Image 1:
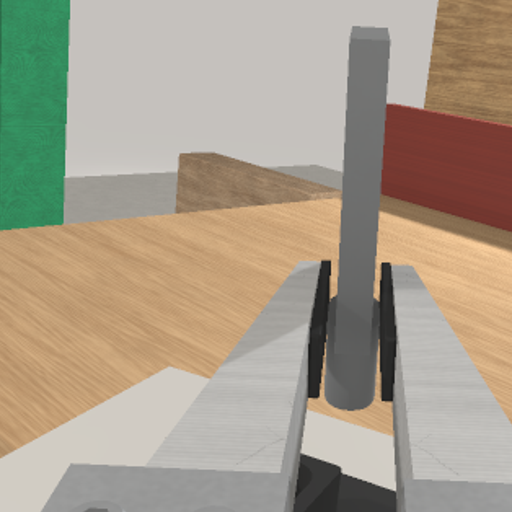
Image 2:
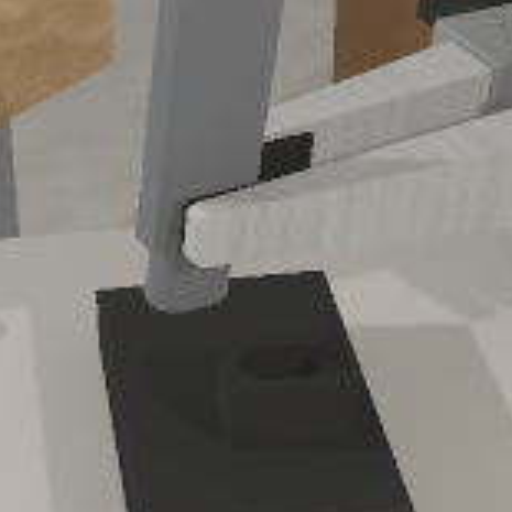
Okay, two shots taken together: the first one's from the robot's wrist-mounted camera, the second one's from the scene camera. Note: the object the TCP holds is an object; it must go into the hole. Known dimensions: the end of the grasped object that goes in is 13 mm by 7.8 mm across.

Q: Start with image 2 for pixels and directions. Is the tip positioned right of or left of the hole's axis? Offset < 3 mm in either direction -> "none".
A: Left
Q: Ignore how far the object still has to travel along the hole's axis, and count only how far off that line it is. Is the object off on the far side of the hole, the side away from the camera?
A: Yes
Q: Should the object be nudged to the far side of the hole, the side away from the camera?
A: No
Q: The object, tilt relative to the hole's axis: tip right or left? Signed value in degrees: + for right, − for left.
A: -7.0
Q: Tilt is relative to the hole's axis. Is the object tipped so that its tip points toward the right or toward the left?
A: Its tip points toward the left.
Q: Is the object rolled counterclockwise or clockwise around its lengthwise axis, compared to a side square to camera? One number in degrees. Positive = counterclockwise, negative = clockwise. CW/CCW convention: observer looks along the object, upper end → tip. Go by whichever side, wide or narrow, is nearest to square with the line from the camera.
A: 34.4
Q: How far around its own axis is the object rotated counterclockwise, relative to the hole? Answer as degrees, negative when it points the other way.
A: 22.8
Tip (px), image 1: [349, 388]
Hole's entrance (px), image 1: [274, 482]
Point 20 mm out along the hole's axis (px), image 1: [287, 354]
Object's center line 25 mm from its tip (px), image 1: [358, 239]
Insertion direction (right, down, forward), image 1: [-0.12, 0.97, 0.23]
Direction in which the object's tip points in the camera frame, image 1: [-0.05, 0.94, 0.33]
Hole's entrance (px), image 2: [285, 360]
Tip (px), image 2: [185, 295]
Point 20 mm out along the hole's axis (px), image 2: [287, 247]
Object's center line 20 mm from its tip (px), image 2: [200, 177]
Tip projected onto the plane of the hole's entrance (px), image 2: [186, 353]
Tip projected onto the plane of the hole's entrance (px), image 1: [342, 449]
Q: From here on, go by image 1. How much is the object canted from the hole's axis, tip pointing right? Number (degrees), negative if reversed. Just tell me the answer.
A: 3.6
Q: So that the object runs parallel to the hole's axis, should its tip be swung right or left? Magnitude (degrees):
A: Left, 3.6°
